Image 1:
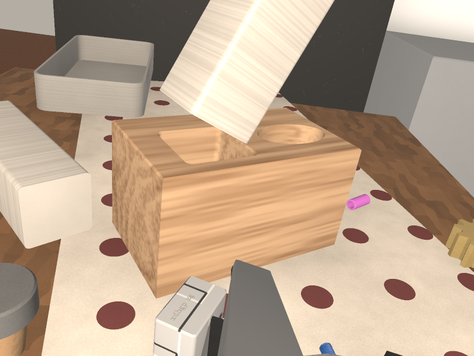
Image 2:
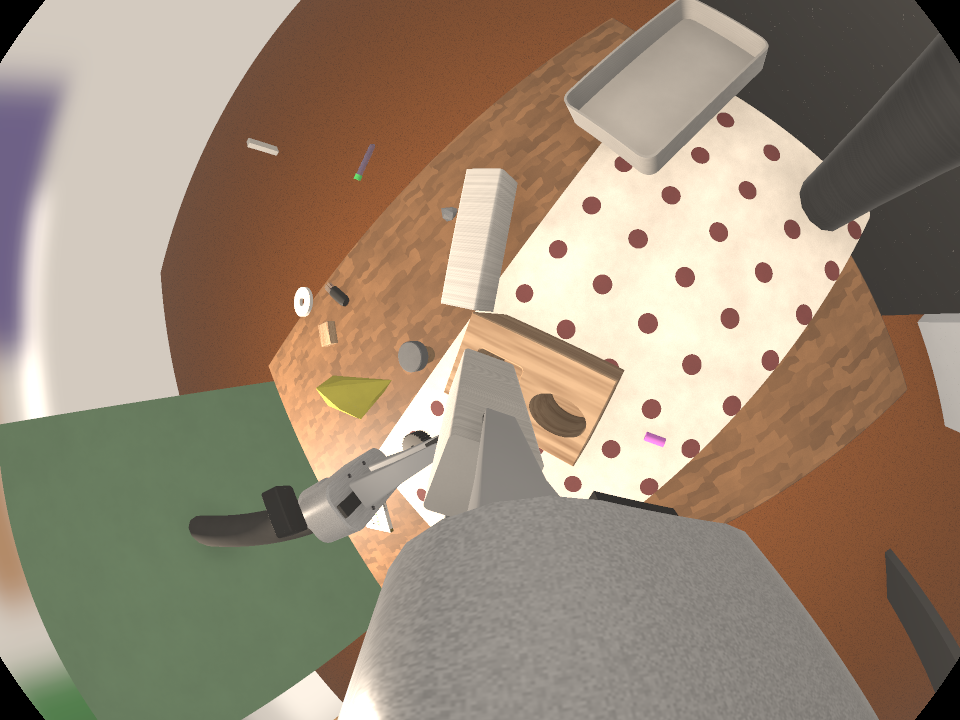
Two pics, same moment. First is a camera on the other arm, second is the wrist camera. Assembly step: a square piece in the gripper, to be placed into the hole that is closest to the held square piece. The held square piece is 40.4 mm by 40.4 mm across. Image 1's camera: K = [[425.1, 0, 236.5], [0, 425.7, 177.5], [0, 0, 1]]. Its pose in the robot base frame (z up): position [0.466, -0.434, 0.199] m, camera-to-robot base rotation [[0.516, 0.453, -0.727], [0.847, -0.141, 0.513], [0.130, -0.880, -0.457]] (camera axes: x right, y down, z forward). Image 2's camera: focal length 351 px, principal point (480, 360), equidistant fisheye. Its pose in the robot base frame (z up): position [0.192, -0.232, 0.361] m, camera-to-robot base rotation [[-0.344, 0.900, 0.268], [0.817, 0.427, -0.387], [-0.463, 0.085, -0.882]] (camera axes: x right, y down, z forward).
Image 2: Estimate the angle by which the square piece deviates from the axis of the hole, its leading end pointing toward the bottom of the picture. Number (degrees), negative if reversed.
-18
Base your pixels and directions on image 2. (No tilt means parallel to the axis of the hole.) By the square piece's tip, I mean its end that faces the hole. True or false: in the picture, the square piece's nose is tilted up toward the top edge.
True
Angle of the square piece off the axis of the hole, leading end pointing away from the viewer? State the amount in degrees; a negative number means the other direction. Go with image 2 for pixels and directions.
23
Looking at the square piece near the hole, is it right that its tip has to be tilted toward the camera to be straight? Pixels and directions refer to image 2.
Yes
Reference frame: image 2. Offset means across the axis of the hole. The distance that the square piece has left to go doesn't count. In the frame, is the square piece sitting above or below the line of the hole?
Above
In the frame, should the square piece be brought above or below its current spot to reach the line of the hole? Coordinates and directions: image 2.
Below
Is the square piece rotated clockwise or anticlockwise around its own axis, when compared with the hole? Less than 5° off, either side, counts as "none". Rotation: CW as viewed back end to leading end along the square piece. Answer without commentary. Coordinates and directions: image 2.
none
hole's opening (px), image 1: (206, 143)
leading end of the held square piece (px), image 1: (203, 116)
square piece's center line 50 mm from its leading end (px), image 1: (252, 32)
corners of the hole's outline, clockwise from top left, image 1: (157, 132), (220, 126), (257, 154), (188, 163)
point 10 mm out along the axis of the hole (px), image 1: (208, 126)
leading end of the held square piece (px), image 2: (481, 380)
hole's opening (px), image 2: (492, 380)
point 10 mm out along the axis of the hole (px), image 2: (486, 382)
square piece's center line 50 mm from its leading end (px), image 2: (481, 405)
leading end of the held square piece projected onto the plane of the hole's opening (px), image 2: (489, 377)
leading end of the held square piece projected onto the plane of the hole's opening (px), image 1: (200, 142)
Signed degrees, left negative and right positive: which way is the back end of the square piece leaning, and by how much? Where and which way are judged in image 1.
+25°
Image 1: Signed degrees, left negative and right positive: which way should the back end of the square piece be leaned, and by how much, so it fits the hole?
-25°
